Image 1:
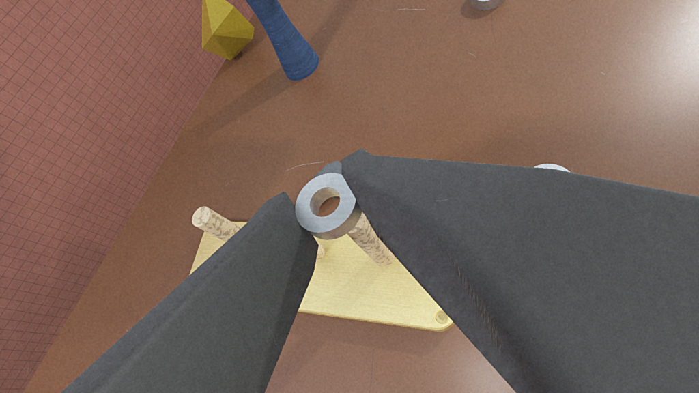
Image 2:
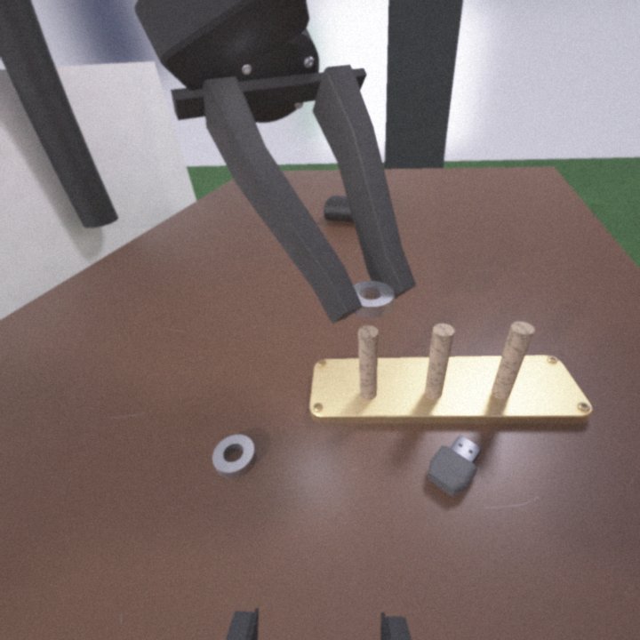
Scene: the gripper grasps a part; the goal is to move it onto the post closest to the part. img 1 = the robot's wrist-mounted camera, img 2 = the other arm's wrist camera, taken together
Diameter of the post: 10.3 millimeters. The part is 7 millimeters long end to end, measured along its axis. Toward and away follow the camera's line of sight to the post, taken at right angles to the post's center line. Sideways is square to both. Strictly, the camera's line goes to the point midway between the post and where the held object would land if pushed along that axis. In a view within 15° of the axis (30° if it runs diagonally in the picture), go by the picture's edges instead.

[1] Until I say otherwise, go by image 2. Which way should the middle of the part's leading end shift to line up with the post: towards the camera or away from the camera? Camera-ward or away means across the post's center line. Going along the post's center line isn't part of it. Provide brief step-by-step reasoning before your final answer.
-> Image 2: bottom at (370, 304), post at (368, 331)
Image 1: bottom at (332, 210), post at (352, 220)
Let g be the gap along the axis, d the offset away from image 2's camera, and s the offset to the right in image 2
s ≈ 1.3 mm
In image 2 it looks 13.4 mm out along the axis: 0.77 g + 0.63 d = 13.4
In image 1 it looks 7.0 mm out along the axis: 0.5 g - 0.56 d + 0.66 s = 7.0
Solving: g = 15.2 mm, d = 2.6 mm
Answer: Towards
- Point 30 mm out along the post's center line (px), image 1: (320, 184)
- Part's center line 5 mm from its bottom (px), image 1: (327, 204)
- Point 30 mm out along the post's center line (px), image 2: (367, 282)
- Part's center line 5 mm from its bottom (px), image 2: (370, 296)
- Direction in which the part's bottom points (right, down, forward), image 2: [0.07, 0.78, 0.62]
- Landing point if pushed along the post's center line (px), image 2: (370, 328)
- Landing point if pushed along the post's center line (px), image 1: (347, 226)
